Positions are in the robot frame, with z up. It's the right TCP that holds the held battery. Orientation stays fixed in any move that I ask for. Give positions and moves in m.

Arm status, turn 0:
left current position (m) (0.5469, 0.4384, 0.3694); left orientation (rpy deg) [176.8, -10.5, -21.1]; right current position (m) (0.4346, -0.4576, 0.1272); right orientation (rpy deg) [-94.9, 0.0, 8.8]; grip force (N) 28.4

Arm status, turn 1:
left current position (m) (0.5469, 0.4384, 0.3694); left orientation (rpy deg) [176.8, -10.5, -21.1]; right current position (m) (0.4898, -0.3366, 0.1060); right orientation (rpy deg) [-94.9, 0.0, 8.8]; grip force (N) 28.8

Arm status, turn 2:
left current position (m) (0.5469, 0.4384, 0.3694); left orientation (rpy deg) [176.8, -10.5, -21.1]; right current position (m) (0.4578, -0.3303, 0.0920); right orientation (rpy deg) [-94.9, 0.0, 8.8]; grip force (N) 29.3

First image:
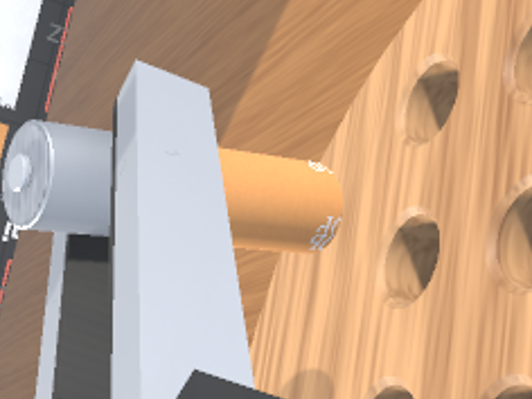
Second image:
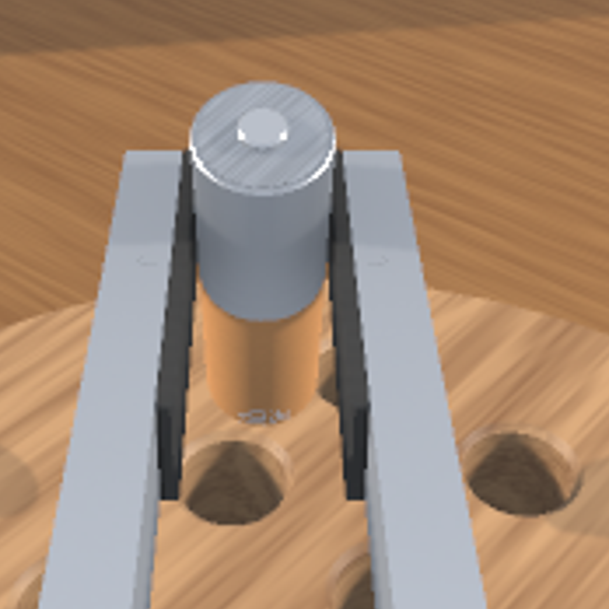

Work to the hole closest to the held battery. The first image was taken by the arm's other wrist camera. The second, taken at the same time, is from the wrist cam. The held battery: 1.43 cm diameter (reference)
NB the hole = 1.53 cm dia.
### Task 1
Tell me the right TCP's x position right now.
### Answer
0.4578 m
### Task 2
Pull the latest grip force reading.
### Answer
29.3 N
